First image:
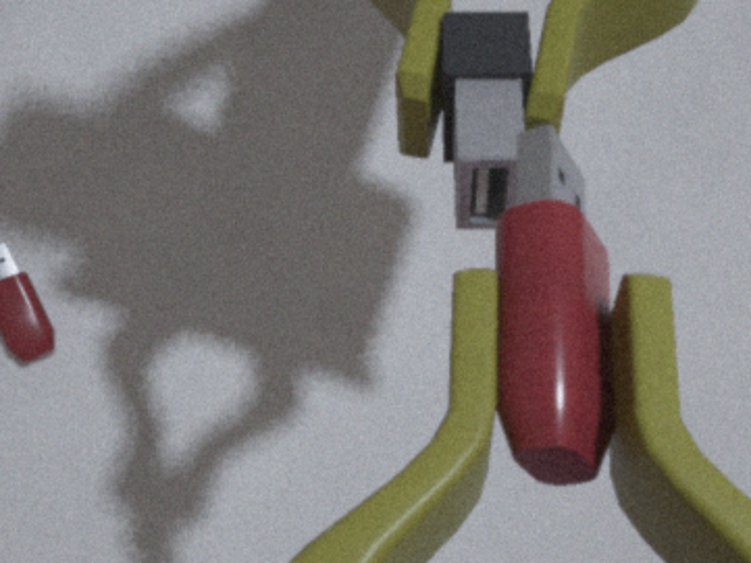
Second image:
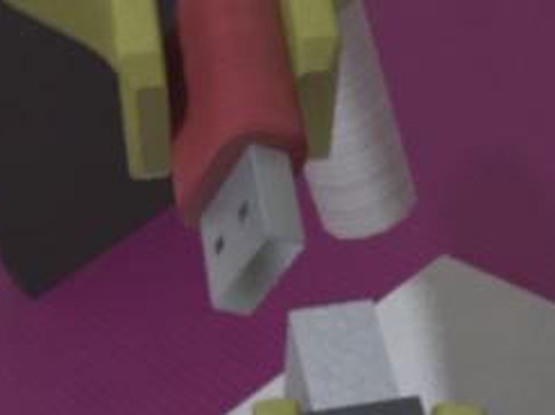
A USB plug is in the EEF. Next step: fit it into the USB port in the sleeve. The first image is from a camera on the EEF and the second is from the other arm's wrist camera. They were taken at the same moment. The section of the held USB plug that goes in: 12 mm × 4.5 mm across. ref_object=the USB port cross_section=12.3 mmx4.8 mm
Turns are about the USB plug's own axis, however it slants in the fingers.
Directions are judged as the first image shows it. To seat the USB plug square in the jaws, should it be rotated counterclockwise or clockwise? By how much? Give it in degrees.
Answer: clockwise, 27°

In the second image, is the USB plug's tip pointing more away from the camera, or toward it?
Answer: toward

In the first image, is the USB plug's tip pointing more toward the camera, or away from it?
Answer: away

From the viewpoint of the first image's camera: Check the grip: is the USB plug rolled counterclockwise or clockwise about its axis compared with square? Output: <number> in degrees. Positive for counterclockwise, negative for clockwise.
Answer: 27

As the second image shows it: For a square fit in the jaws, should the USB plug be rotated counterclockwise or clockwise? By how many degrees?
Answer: counterclockwise, 27°
